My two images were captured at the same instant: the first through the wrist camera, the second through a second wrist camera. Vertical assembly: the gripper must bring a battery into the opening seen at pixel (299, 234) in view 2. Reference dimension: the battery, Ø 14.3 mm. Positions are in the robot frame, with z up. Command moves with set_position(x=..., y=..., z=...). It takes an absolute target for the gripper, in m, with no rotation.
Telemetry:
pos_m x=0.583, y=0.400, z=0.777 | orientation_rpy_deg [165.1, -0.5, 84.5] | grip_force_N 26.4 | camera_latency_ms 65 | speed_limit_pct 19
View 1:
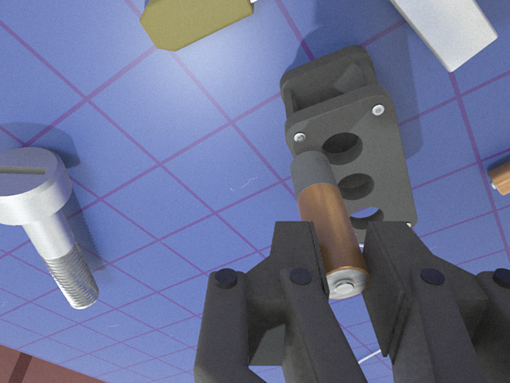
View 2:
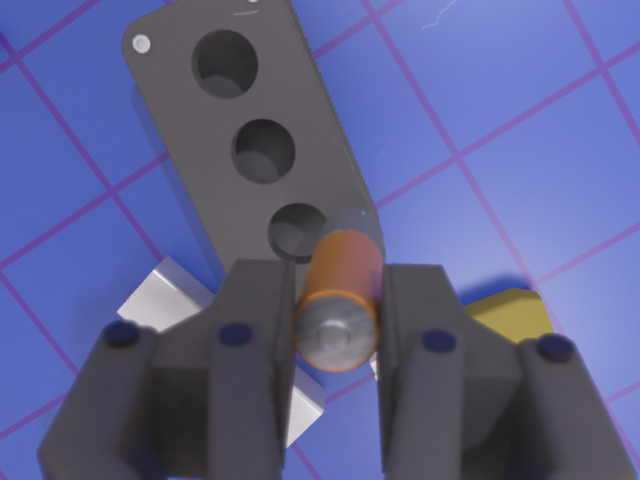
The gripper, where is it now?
x=0.583, y=0.400, z=0.777
